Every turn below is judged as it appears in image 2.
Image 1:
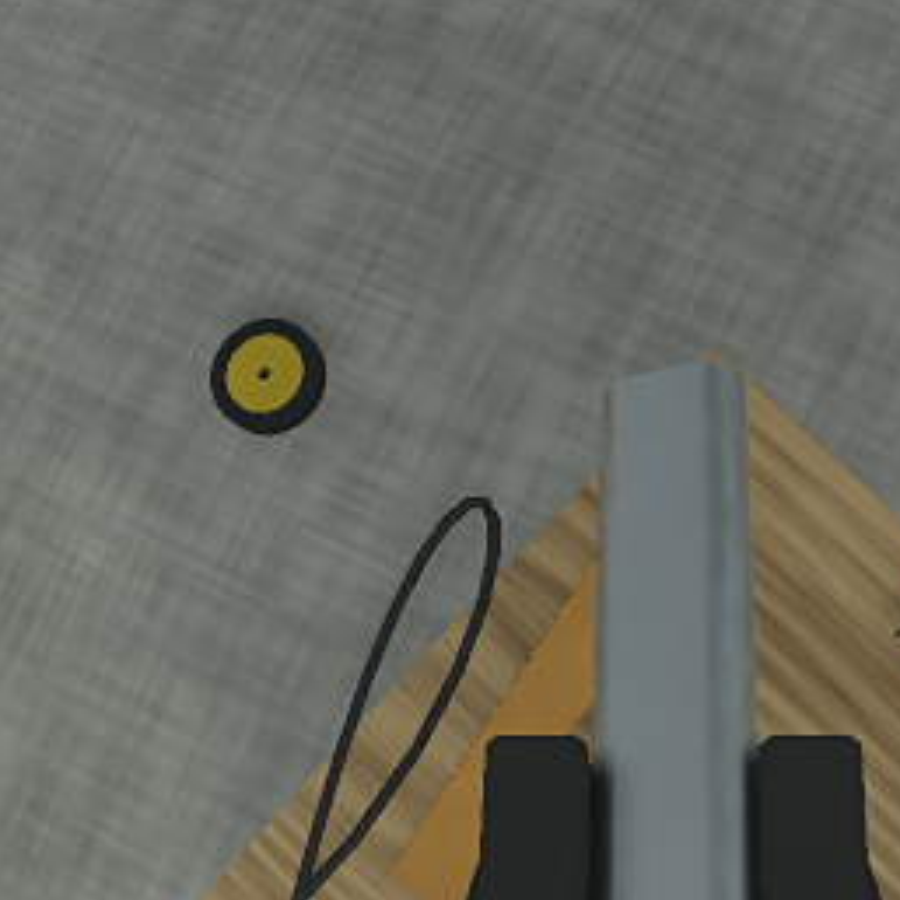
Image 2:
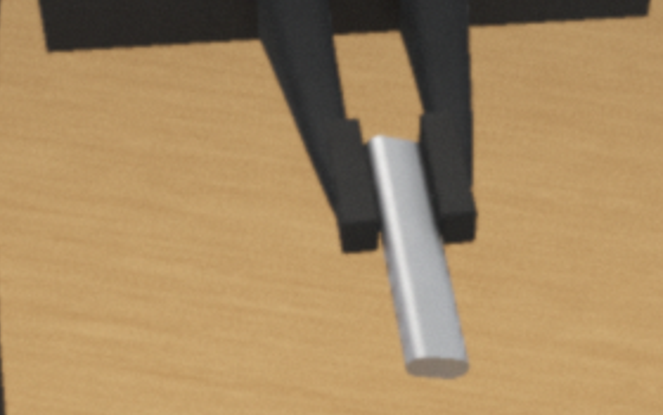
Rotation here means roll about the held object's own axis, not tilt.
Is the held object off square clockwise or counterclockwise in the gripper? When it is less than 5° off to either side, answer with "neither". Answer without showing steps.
clockwise
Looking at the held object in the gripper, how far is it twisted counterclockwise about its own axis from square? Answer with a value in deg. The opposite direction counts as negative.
-18
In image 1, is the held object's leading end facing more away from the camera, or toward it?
away
